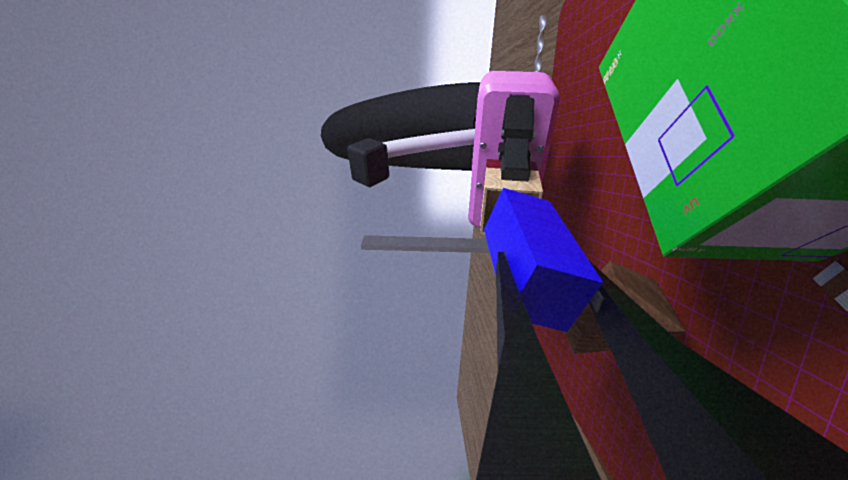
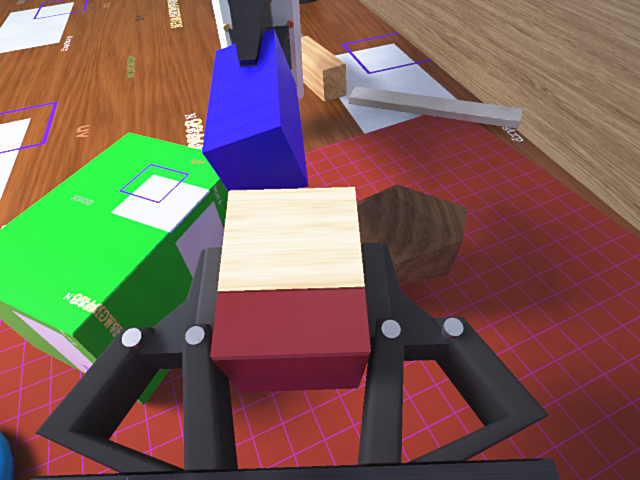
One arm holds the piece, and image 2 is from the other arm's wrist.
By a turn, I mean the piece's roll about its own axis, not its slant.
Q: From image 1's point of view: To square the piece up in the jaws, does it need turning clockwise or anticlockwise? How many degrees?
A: anticlockwise, 17 degrees
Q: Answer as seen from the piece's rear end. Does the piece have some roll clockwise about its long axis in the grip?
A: yes
